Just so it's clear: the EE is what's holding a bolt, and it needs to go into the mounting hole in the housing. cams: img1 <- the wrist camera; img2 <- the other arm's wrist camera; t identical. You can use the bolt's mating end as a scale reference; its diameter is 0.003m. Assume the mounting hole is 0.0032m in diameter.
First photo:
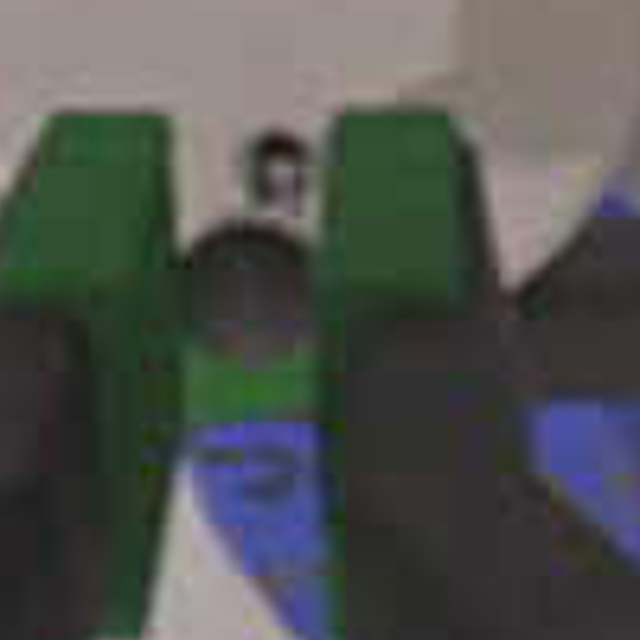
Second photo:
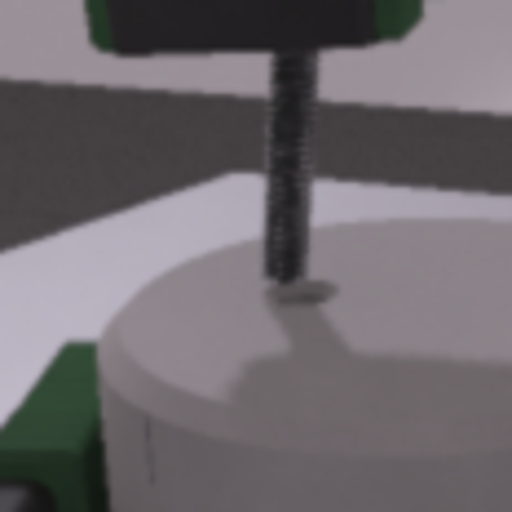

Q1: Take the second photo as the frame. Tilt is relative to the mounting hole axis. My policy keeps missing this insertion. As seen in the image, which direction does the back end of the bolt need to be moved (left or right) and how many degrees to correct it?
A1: Left, 6 degrees
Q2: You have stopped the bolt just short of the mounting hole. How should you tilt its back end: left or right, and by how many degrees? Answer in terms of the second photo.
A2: Left, 6°
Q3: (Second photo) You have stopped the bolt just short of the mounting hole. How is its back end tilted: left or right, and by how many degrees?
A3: Right, 6°
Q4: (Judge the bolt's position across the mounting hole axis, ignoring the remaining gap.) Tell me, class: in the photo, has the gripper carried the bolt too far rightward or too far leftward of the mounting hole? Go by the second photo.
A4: It has carried it too far leftward.
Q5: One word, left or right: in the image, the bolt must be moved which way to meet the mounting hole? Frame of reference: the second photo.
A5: right
